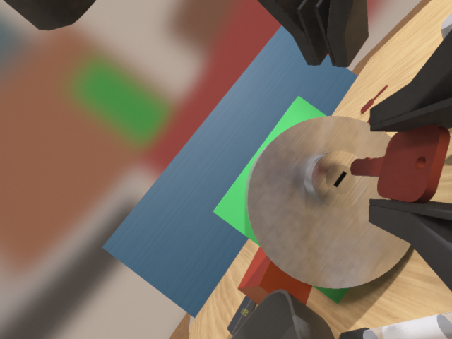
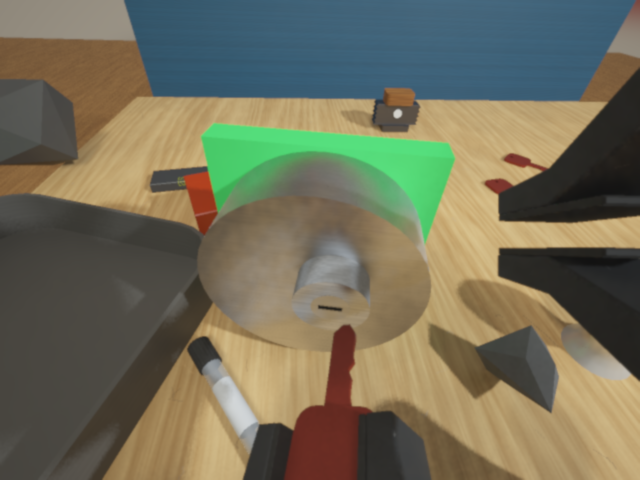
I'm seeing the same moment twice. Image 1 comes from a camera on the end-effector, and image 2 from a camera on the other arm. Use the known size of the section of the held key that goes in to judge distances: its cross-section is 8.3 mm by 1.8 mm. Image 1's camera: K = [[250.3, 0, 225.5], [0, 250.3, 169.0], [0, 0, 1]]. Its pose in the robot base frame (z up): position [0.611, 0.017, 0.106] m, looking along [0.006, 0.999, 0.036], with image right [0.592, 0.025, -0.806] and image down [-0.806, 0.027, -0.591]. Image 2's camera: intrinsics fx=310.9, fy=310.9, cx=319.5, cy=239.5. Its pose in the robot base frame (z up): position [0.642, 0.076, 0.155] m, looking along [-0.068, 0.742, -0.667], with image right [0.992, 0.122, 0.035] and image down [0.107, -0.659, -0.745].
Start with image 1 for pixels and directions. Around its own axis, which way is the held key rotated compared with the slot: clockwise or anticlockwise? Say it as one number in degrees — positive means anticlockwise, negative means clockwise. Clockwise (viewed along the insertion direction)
22

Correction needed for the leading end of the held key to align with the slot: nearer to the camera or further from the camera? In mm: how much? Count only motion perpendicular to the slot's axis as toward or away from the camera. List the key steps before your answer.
Image 1: tip at (352, 166), slot at (340, 179)
Image 2: tip at (347, 325), slot at (330, 308)
Let g be the gap along the axis, d the offset away from image 1's camera, and s the offset downward in image 1
s ≈ -6.0 mm
In image 1 it looks 5.1 mm out along the axis: 0.39 g + 0.92 d + 0.05 s = 5.1
In image 2 it looks 5.1 mm out along the axis: 0.81 g + 0.46 d + 0.37 s = 5.1
Solving: g = 7.5 mm, d = 2.7 mm
Answer: 2.7 mm nearer

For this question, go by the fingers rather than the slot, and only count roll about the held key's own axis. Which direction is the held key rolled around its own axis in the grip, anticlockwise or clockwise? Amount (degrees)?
13° clockwise

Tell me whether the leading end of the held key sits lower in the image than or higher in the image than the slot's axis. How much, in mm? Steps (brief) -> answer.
Tip at (352, 166), slot at (340, 179)
Gap along the axis ≈ 7.4 mm
Pushed straight in, it lands at (345, 167)
Its miss has a component of 12.0 px toward the top of the picture
Scale that way ≈ 2.02 px/mm
Offset = 12.0 / 2.02 = 5.9 mm
Answer: 5.9 mm higher

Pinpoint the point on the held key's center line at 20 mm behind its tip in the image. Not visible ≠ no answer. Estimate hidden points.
(376, 165)

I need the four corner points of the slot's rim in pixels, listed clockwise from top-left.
(343, 170), (347, 173), (336, 187), (333, 184)

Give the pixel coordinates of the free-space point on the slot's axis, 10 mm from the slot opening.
(349, 179)

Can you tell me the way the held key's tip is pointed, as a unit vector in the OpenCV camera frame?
[0.04, 0.00, 1.00]

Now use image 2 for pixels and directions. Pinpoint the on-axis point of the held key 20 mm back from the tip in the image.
(341, 385)

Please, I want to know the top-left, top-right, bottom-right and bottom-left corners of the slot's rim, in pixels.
(318, 304), (342, 307), (342, 311), (318, 308)

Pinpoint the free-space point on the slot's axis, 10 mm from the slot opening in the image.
(327, 332)

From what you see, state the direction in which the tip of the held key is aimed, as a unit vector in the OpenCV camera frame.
[0.15, -0.66, 0.74]

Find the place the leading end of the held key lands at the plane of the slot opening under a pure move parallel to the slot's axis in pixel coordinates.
(348, 307)
